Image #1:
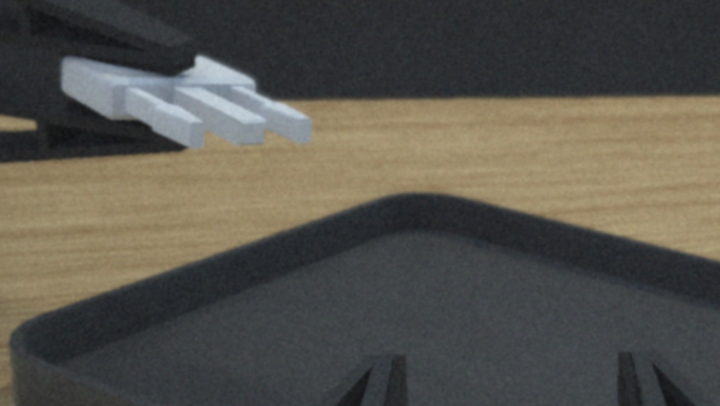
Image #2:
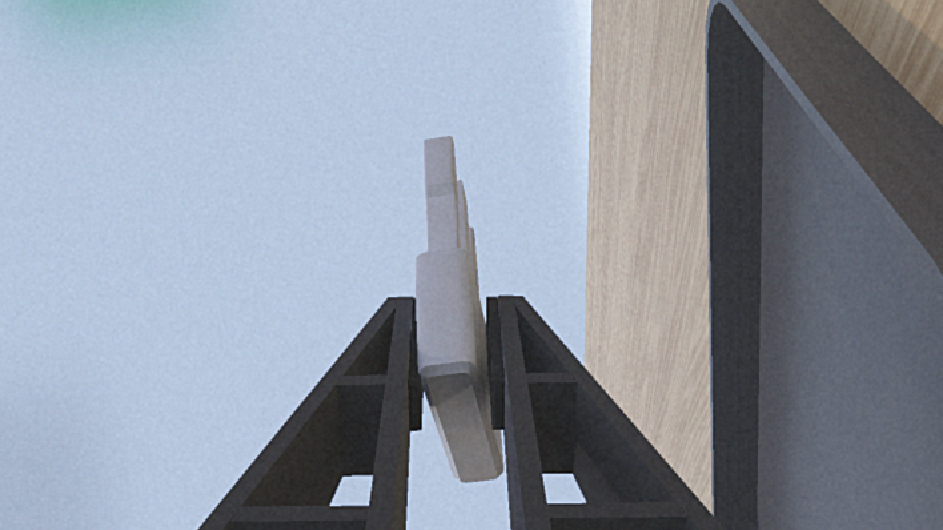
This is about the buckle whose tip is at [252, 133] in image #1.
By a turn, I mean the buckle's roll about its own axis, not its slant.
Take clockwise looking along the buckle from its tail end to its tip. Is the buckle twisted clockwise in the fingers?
no
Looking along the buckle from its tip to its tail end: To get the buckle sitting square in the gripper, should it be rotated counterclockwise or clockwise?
counterclockwise
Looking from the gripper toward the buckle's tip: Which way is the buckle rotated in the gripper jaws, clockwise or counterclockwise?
counterclockwise
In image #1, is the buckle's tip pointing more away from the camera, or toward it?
toward
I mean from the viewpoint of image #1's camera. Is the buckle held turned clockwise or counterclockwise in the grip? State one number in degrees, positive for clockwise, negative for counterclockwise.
9.0
